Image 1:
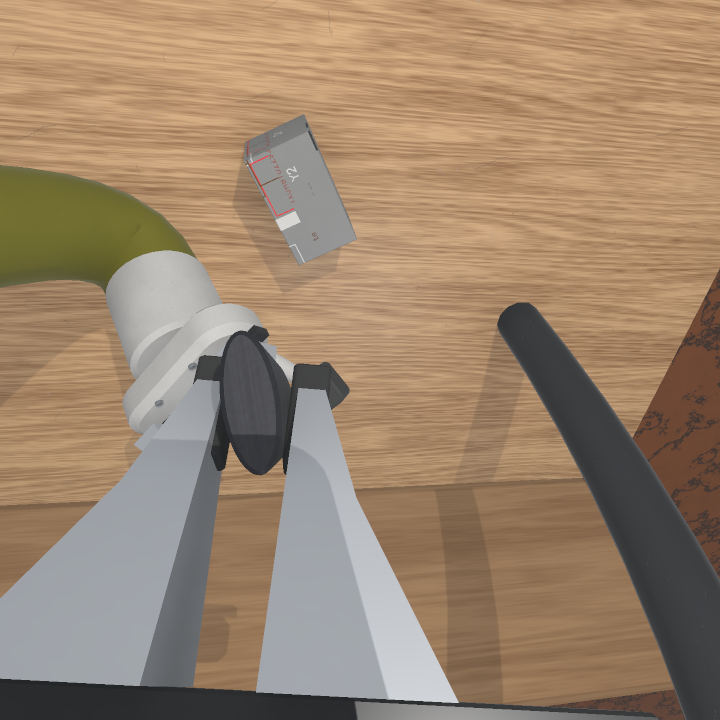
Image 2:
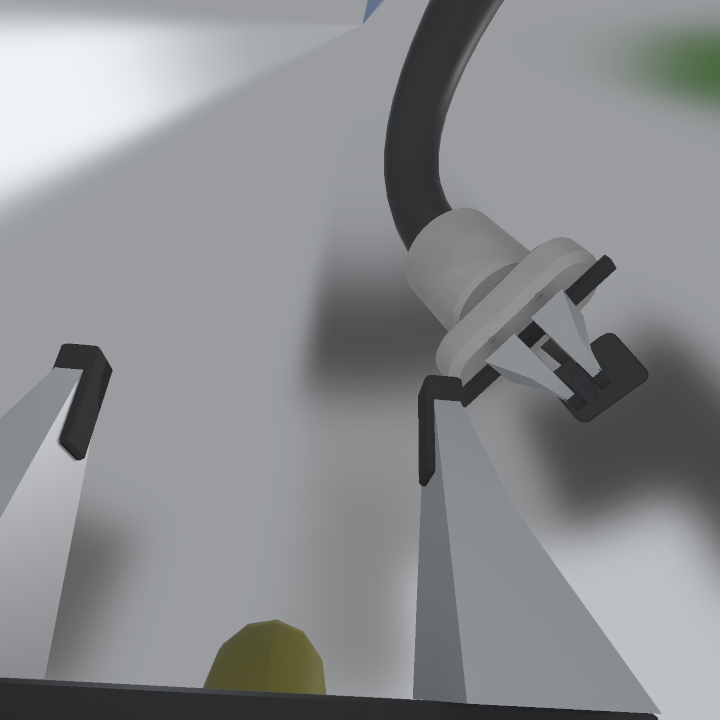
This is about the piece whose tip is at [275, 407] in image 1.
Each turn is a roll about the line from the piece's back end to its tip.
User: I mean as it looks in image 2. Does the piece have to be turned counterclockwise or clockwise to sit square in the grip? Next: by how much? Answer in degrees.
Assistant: 14.2 deg counterclockwise
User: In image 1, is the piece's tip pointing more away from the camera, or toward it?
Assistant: away
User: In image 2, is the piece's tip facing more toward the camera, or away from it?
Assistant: toward
